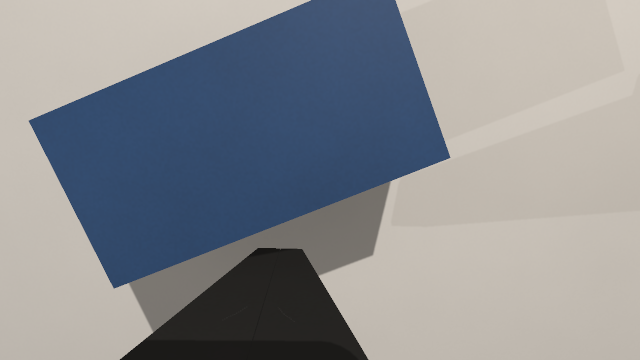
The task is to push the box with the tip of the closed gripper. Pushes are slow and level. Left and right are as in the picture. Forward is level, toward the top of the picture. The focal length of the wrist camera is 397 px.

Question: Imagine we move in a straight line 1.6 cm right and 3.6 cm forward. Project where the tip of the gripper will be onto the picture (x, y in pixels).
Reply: (345, 135)

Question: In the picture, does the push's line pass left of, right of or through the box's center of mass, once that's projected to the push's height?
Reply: Right of it

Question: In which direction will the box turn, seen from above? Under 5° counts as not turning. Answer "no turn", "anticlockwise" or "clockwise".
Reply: anticlockwise

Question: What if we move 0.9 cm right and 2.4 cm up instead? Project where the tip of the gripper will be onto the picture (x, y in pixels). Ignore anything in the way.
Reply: (314, 317)
